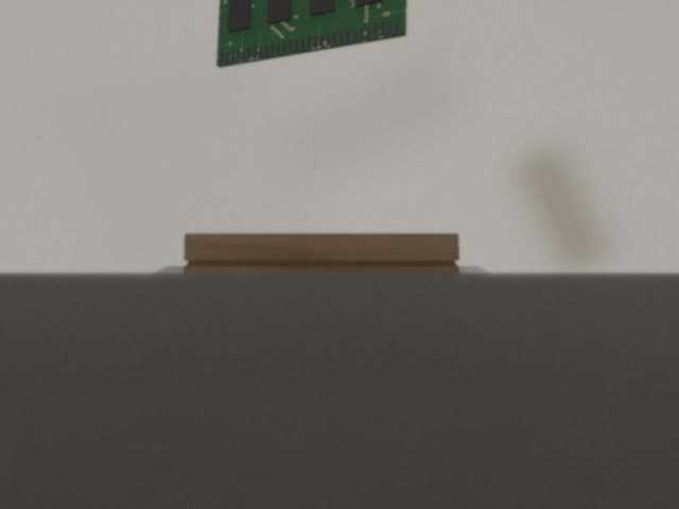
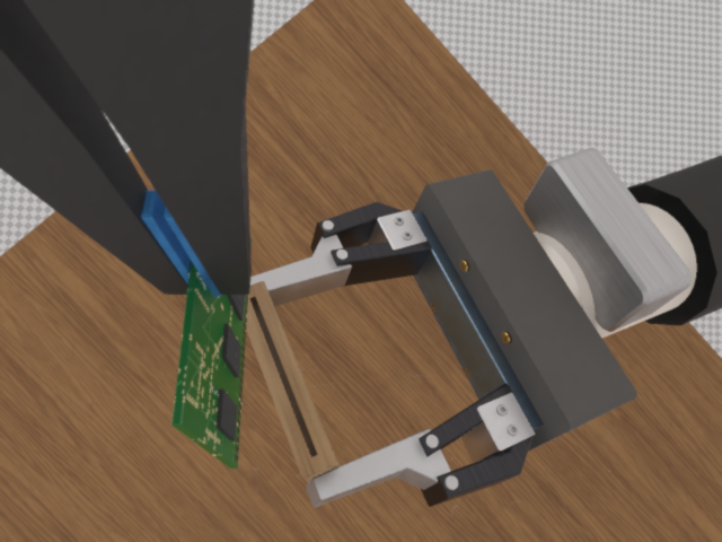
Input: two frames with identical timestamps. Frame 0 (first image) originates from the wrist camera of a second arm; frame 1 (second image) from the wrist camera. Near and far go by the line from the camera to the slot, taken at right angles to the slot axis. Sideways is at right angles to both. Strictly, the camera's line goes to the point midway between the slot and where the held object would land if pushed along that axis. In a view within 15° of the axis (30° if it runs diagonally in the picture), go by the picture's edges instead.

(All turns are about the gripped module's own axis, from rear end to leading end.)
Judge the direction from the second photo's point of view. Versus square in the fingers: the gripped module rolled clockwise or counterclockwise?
counterclockwise

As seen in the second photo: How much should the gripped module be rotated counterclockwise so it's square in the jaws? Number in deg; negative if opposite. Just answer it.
-2

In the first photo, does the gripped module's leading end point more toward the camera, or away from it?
toward
